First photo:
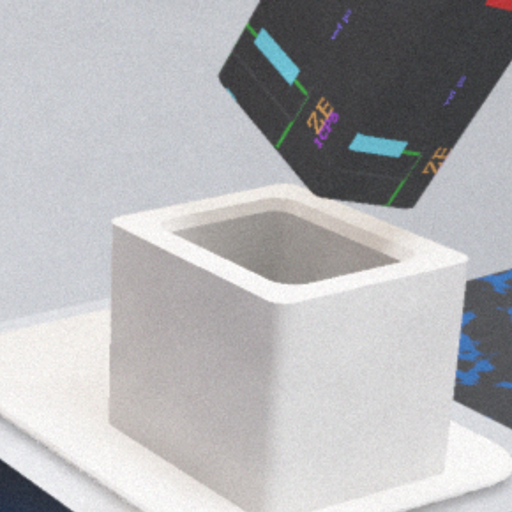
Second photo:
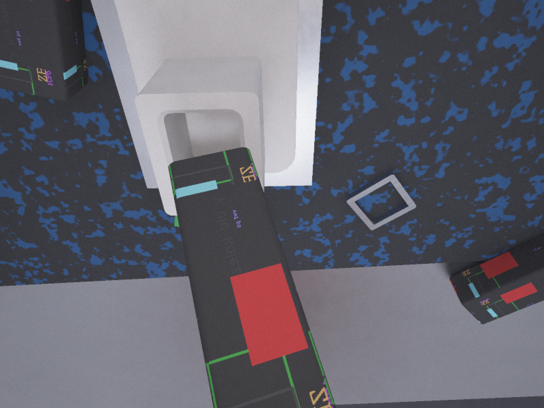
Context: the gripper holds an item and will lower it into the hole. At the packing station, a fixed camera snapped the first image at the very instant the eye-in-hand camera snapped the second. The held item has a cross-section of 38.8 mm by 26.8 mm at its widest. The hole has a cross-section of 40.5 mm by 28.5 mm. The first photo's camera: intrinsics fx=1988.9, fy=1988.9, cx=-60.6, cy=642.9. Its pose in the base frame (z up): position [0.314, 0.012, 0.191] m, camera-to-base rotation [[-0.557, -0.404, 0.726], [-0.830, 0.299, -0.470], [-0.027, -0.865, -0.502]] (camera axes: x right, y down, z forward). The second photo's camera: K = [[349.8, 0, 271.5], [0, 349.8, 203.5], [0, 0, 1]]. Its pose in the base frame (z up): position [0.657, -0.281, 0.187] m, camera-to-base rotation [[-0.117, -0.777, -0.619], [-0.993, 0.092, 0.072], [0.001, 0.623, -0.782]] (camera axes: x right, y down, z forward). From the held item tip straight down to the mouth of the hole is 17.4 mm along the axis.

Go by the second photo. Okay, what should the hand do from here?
Swing the item's tail end 22.5 degrees to the left and 16.4 degrees toward the viewer, pivoting on its tip. Shift the item 5 mm to the left and 2 mm away from the viewer. Then push it straight in.
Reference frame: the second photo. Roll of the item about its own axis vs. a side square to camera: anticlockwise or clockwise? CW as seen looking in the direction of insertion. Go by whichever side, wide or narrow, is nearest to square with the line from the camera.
Clockwise
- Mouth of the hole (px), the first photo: (284, 238)
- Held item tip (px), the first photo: (312, 143)
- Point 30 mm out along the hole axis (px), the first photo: (294, 81)
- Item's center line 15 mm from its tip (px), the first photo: (354, 75)
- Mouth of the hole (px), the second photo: (206, 161)
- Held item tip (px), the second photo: (214, 185)
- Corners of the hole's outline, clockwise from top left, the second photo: (160, 115), (237, 113), (244, 200), (180, 201)
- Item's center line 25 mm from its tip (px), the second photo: (230, 246)
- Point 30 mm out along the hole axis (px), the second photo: (193, 208)
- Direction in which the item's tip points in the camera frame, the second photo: [-0.29, -0.84, 0.47]
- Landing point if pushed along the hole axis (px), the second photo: (220, 160)
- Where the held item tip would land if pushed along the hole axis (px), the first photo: (306, 233)
